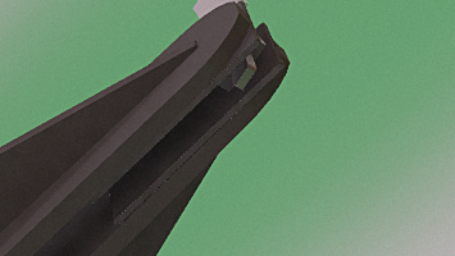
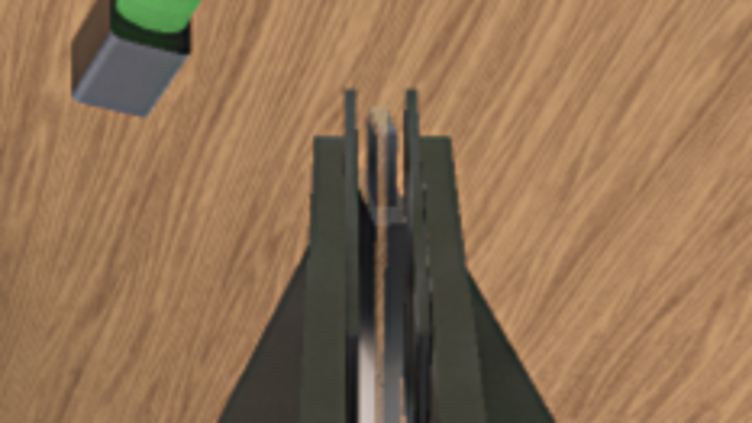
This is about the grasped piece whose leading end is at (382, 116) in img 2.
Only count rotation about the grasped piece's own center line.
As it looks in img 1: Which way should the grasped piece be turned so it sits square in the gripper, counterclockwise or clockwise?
Clockwise
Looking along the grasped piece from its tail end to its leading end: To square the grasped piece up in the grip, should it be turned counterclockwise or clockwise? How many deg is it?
Counterclockwise, 12 deg
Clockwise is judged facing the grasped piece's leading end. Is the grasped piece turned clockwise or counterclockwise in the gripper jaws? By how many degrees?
Counterclockwise, 12 deg
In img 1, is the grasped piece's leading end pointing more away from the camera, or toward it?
Toward
